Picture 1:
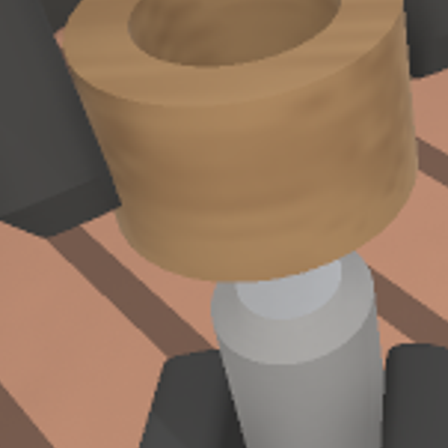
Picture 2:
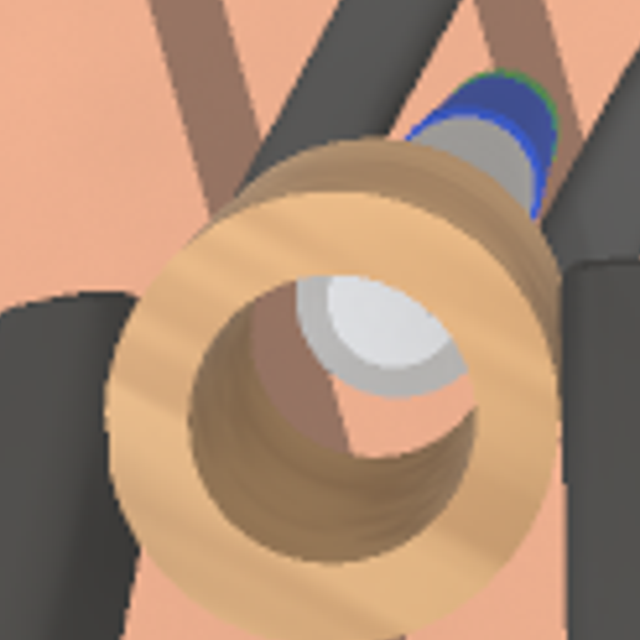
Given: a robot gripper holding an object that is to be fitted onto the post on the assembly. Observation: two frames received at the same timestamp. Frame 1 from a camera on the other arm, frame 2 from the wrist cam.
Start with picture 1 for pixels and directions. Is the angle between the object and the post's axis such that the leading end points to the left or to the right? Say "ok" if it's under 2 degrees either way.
ok

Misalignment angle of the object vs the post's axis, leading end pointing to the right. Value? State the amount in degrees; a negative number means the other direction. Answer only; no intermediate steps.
0

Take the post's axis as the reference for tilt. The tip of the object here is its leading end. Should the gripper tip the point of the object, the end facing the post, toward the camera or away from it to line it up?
Away from it

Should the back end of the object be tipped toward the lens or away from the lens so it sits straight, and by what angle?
Toward the lens, 5°
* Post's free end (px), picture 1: [289, 276]
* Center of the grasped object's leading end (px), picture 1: [269, 176]
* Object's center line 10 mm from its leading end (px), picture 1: [241, 37]
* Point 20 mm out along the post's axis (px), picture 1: [243, 36]
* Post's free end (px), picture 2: [396, 297]
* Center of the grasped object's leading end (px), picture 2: [374, 332]
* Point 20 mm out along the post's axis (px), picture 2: [341, 385]
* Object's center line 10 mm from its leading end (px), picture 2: [340, 403]
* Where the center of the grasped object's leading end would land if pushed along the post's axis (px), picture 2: [397, 296]
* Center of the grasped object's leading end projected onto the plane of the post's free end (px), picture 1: [288, 276]
